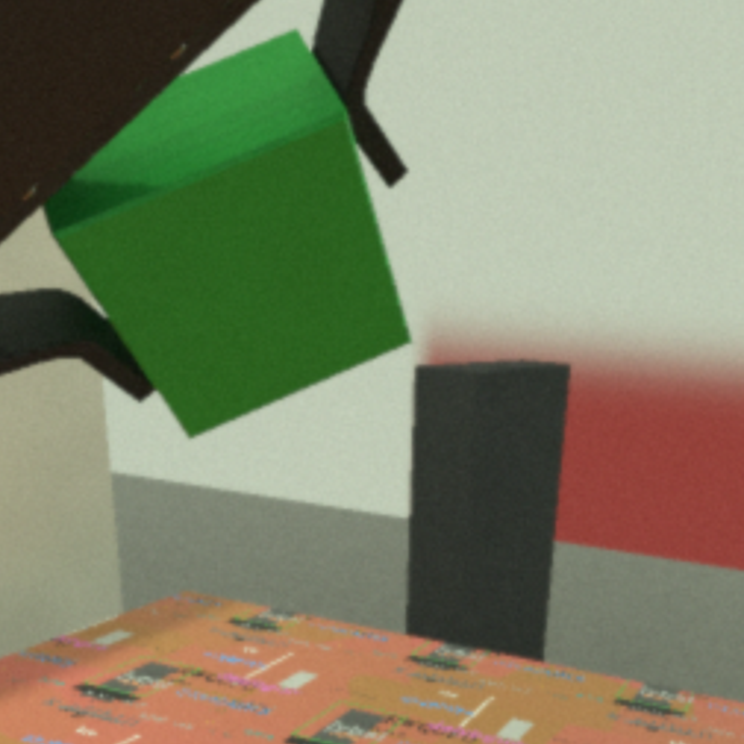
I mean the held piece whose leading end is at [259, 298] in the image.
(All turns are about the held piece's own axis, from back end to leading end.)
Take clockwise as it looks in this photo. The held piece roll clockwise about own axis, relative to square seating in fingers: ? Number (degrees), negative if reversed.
17
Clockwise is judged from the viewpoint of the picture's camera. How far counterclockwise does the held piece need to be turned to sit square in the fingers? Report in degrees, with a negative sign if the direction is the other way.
17
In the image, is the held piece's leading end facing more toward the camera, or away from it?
toward
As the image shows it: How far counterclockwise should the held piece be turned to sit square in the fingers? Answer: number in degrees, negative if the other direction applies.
17
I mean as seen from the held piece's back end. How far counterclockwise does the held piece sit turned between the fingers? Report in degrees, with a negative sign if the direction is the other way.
17
